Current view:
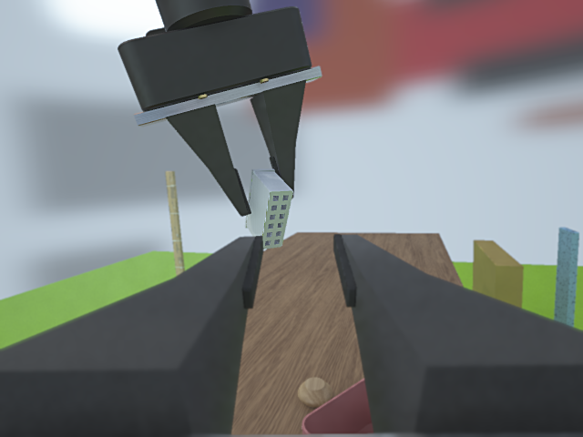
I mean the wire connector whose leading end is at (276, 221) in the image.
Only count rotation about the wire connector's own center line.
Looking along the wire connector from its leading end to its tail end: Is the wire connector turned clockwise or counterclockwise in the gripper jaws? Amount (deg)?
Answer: 20° clockwise

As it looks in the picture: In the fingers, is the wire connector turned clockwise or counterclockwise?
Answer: clockwise

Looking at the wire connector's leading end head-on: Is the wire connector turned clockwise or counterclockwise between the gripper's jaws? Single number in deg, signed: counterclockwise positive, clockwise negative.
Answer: -20
